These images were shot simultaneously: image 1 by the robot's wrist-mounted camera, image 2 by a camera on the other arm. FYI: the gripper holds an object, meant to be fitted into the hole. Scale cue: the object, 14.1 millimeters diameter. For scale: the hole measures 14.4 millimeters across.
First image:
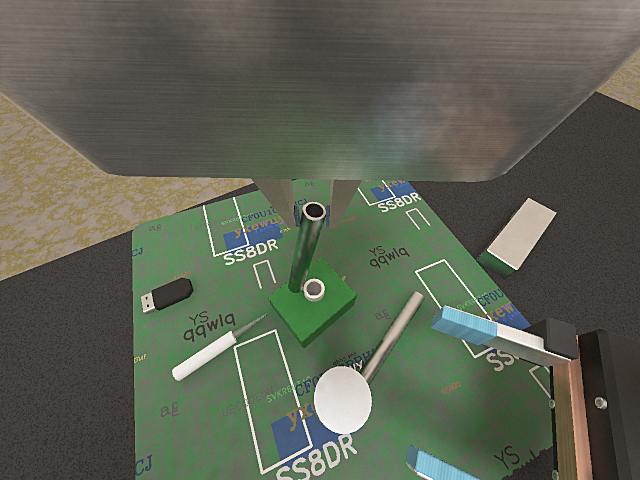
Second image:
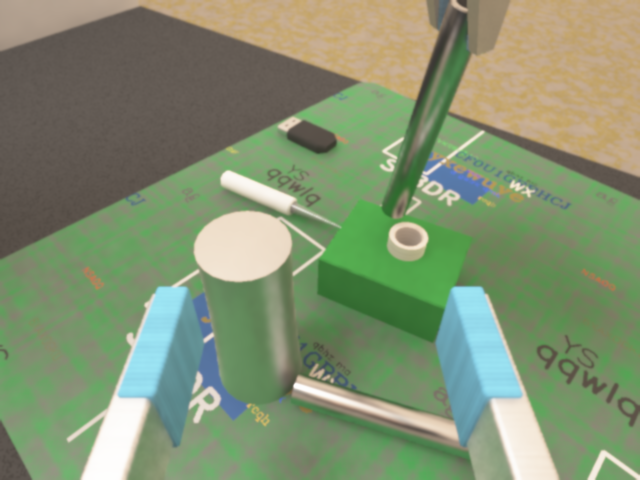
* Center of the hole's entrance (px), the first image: [314, 288]
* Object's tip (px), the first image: [295, 285]
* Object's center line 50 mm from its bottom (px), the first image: [301, 260]
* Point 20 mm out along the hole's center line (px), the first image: [313, 279]
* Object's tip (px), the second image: [394, 208]
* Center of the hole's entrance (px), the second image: [408, 235]
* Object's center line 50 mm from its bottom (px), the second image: [419, 139]
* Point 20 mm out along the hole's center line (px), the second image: [415, 207]
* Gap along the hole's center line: 4.9 mm
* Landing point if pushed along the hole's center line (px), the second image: [392, 214]
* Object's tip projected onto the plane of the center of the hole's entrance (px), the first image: [296, 288]
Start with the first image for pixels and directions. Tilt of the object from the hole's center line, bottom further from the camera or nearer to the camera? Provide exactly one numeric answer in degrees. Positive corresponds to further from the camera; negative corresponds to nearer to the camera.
2.1
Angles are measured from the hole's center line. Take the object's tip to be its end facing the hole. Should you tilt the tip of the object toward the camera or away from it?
toward
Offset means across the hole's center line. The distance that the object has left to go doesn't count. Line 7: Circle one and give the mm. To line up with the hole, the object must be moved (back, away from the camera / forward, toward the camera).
Forward, toward the camera, 2.9 mm
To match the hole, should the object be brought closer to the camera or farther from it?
Closer
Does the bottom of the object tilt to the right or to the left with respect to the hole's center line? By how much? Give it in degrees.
Left, 10.2°
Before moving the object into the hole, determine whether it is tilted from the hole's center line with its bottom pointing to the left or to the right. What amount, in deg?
Left, 10.2°
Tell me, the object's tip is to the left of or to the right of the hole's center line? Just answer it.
Left
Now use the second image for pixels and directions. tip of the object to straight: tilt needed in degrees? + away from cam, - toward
-8.4°
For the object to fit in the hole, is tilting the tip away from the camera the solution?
No
